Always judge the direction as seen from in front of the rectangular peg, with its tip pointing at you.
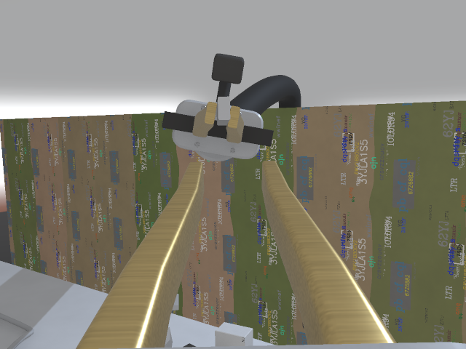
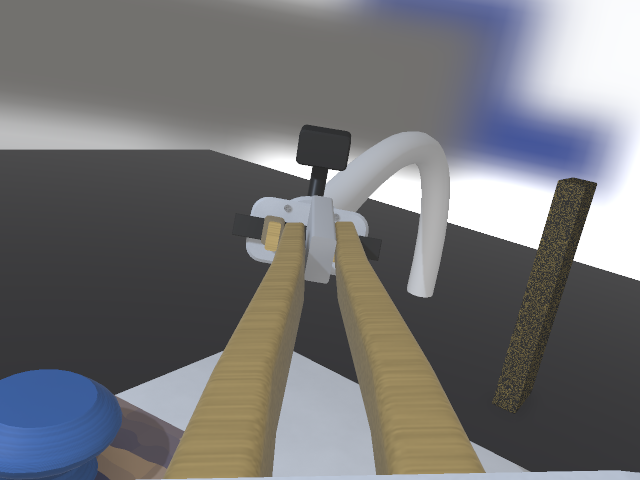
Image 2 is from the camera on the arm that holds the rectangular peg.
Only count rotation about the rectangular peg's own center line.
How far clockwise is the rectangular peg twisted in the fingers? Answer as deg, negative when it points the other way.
-11
